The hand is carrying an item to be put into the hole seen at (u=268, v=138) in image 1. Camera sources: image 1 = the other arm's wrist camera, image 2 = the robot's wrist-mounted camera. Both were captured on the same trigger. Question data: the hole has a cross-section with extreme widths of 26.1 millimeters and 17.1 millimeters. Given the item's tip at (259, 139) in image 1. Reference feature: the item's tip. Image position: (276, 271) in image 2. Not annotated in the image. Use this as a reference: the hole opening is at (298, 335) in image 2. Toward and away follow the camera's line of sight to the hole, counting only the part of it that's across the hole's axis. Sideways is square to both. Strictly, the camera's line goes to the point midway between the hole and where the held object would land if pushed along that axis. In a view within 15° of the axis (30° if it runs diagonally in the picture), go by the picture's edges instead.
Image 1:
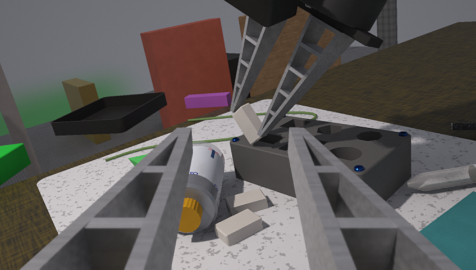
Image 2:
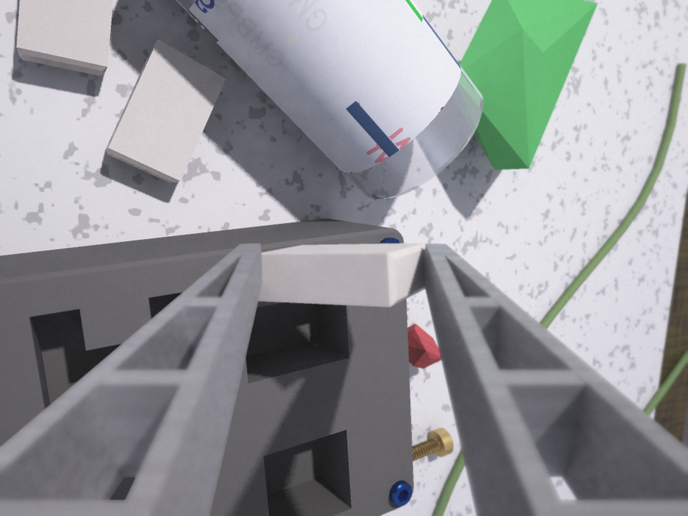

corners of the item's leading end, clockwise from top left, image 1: (252, 144), (261, 137), (267, 133), (258, 140)
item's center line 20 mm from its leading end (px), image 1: (246, 119)
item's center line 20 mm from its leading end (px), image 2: (360, 272)
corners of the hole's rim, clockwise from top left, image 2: (241, 310), (345, 291), (349, 358), (248, 383)
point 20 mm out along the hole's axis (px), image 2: (337, 361)
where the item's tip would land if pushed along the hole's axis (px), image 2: (264, 266)
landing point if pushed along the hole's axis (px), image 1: (260, 146)

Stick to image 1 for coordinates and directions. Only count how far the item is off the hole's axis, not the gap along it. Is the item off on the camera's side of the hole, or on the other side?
the camera's side

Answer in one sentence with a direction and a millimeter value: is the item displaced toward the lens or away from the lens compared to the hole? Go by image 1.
It is displaced 17.1 mm toward the lens.

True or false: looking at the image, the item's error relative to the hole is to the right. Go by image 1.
False

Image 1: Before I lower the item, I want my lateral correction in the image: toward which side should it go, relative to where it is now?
The right.

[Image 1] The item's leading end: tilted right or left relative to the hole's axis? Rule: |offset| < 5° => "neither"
right

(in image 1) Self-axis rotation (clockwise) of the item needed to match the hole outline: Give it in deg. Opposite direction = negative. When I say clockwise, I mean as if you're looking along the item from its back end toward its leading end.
-3

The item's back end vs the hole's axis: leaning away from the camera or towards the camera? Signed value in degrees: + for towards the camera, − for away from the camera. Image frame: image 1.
-24

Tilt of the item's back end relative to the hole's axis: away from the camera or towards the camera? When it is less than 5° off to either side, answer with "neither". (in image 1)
away
